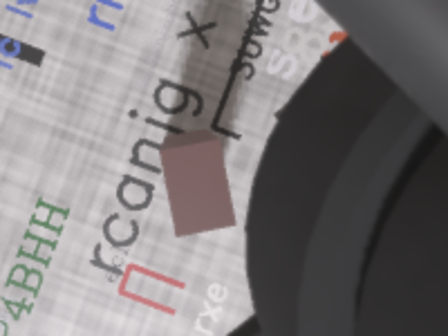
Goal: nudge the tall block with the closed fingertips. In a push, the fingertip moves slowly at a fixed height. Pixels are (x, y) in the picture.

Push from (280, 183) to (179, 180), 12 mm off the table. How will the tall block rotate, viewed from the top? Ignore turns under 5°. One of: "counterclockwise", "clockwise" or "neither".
clockwise
